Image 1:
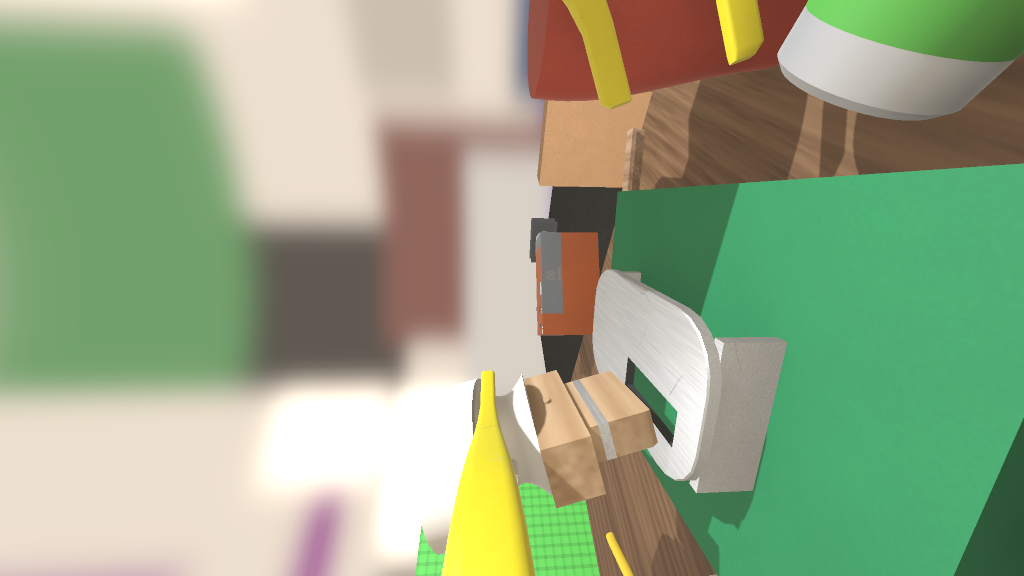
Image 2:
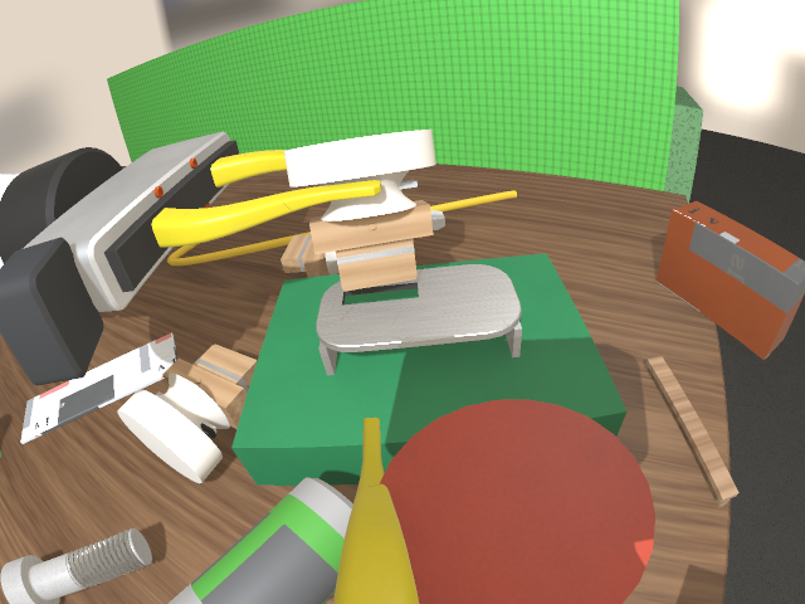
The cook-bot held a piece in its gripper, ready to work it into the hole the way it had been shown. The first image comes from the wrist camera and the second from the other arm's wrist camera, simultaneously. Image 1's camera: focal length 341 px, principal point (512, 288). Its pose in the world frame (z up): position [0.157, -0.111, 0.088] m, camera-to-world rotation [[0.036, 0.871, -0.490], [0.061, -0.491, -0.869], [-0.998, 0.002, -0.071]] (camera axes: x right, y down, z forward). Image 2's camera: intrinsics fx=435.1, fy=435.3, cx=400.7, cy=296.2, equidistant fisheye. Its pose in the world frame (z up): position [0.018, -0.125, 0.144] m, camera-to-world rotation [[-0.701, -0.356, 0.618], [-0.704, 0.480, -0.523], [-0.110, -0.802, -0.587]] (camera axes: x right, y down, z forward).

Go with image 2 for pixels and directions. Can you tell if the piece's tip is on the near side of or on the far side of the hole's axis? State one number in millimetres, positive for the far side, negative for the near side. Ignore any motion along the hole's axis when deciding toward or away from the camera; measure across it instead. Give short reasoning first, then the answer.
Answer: Image 2: tip at (379, 281), hole at (380, 293)
Image 1: tip at (631, 402), hole at (646, 396)
Let g be the gap along the axis, d the offset away from image 2's camera, and s the offset to the right in image 2
s ≈ 0.4 mm
In image 2 it looks 4.8 mm out along the axis: 0.82 g + 0.58 d = 4.8
In image 1 it looks 1.7 mm across the axis (down is positive): 0.9 d - 0.44 s = 1.7
Solving: g = 4.4 mm, d = 2.1 mm
So: 2.1
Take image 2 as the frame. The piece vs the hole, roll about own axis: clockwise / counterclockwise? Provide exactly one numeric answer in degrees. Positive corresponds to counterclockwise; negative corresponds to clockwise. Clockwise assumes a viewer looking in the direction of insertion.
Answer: 9
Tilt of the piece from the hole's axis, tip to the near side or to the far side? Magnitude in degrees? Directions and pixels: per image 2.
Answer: near side, 16 degrees
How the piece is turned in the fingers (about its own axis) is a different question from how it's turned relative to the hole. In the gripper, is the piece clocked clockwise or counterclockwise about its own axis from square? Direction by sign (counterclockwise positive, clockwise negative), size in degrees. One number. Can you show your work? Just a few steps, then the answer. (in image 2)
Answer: Across its tip, its midline runs from (344, 287) to (413, 276)
Square in the fingers, that would run from (344, 285) to (414, 278)
So it's rolled about 12° counterclockwise
So: 12
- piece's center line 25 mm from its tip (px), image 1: (552, 425)
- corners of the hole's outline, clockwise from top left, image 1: (627, 356), (677, 411), (672, 447), (624, 384)
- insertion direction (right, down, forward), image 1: [1.00, 0.00, 0.07]
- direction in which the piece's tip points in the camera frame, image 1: [0.96, -0.27, 0.02]
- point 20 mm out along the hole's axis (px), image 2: (373, 252)
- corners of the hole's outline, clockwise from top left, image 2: (344, 290), (417, 282), (418, 297), (341, 305)
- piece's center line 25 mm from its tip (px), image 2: (370, 222)
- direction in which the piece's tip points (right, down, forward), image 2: [0.13, 0.93, 0.34]
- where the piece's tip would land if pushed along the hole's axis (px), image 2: (380, 290)
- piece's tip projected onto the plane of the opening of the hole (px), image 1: (646, 401)
